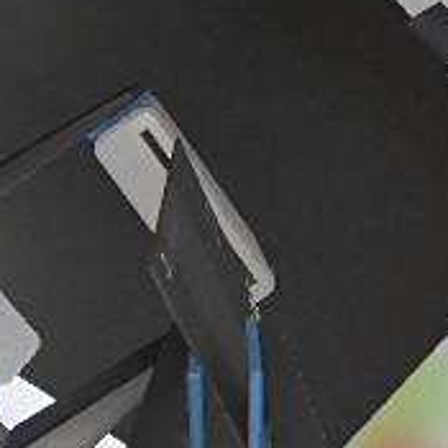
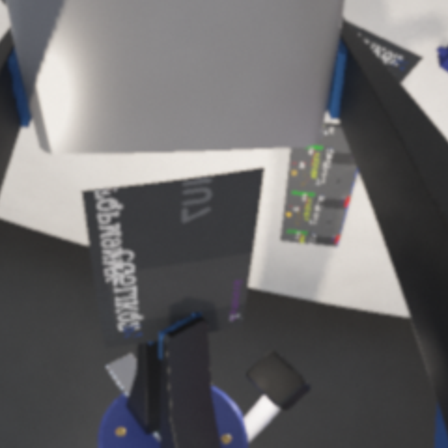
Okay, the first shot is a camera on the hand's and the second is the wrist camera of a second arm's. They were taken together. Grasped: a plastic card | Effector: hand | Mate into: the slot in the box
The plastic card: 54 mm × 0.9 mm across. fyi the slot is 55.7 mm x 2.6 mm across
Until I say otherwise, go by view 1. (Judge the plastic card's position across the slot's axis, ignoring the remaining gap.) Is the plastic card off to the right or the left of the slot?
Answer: It's off to the right.
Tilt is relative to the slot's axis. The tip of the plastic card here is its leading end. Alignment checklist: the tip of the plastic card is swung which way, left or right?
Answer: right
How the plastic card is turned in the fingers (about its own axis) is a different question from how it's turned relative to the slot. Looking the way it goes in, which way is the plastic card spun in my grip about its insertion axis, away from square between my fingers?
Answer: Counterclockwise
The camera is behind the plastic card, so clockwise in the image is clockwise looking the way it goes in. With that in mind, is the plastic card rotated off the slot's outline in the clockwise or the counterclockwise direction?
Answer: It's rotated off in the clockwise direction.
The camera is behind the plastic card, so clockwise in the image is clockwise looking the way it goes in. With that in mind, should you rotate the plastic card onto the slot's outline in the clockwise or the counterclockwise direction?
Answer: Rotate it in the counterclockwise direction.
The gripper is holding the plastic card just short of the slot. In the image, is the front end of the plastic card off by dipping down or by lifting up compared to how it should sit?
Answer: up
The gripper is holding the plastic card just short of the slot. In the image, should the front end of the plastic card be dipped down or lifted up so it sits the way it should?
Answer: down
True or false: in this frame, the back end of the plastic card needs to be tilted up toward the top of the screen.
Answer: True
